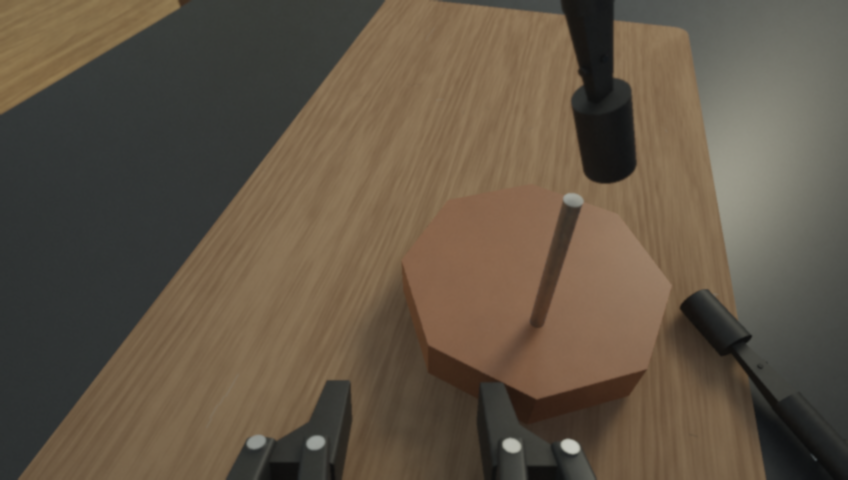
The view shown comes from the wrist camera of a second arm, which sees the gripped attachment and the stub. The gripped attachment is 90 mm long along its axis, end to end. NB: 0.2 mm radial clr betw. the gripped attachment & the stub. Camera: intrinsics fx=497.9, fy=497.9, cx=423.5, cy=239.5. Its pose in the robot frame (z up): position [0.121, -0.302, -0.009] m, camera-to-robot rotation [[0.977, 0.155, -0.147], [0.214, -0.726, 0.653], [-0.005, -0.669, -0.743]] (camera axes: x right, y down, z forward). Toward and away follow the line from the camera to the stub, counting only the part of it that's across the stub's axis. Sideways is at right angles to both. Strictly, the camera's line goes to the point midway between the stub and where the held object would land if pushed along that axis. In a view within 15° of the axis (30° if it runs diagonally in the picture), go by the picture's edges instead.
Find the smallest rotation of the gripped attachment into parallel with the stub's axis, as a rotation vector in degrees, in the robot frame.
[-5, 20, 0]
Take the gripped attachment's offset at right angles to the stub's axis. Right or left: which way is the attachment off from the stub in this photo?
It's off to the right.
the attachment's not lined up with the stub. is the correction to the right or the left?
to the left
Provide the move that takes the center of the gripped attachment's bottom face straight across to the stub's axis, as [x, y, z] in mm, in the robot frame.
[-7.2, -6.1, 0.0]
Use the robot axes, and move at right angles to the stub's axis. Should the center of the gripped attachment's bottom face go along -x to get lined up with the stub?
yes
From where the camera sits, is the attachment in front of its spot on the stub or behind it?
behind
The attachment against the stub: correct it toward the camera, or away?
toward the camera
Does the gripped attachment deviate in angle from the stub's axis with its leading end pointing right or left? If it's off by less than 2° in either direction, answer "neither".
right
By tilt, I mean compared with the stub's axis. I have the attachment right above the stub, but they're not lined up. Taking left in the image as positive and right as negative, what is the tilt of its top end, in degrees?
18.1°
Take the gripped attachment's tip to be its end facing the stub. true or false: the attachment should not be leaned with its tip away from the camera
true
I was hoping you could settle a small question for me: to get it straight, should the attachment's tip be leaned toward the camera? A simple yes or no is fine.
Yes
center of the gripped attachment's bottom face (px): (609, 166)
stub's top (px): (573, 199)
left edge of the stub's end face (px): (563, 197)
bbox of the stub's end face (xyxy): [563, 193, 583, 206]
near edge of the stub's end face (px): (571, 206)
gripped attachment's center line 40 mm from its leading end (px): (591, 20)
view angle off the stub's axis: 48.7°
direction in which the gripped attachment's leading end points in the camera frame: [0.35, 0.61, 0.71]
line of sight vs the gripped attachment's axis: 46.1°
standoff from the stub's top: 7.4 mm
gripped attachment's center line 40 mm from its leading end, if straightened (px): (665, 5)
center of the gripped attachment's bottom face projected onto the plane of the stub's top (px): (601, 188)
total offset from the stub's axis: 9.5 mm
